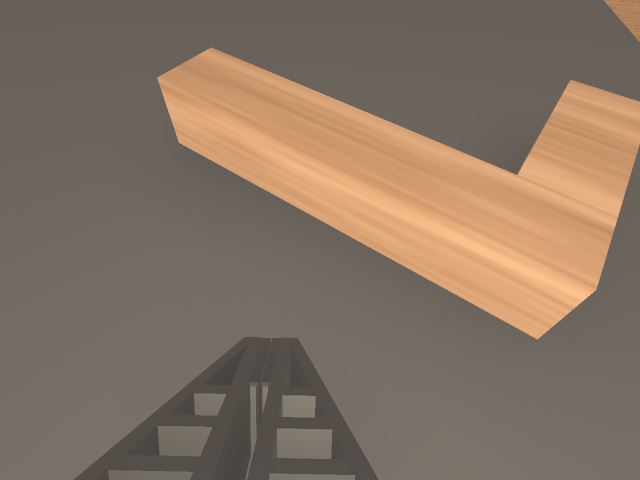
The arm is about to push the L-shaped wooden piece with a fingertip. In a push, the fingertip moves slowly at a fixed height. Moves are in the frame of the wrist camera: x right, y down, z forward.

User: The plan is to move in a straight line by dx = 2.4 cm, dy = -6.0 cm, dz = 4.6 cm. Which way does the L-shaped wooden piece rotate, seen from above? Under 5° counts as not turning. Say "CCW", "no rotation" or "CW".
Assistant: CW

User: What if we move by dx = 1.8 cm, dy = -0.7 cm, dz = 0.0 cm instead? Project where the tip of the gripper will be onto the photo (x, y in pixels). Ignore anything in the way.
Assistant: (345, 340)

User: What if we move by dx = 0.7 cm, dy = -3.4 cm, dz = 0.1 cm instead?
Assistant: (299, 226)
